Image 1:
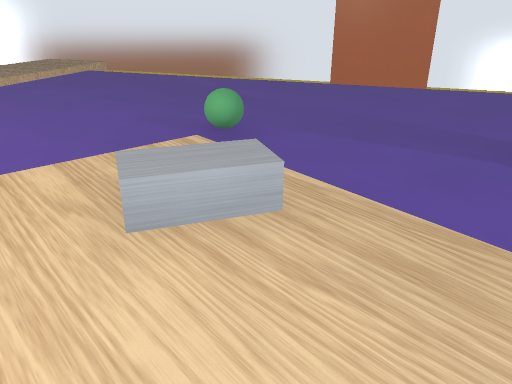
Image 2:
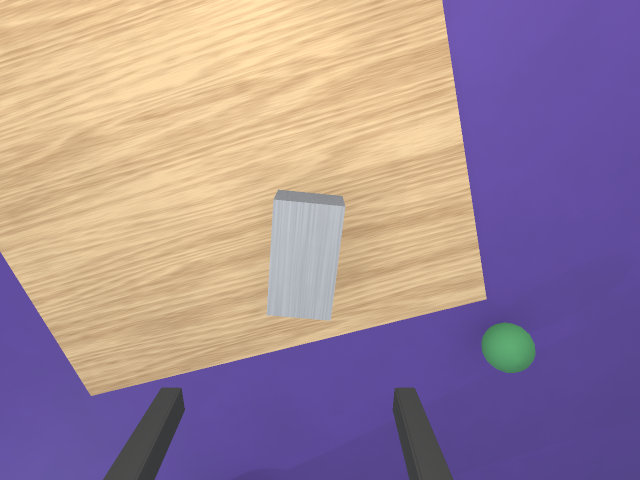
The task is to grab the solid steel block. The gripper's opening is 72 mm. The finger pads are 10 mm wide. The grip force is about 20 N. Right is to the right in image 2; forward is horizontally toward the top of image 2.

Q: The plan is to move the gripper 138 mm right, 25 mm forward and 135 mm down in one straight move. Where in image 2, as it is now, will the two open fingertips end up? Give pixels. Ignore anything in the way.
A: [456, 215] and [565, 216]

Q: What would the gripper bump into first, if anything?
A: Nothing

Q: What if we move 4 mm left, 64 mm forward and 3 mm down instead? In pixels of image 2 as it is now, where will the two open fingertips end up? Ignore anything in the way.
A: [146, 215] and [393, 215]

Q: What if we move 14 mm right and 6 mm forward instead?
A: [222, 385] and [435, 385]

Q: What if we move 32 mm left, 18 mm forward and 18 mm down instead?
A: [107, 323] and [301, 323]

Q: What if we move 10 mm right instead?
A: [213, 398] and [423, 398]
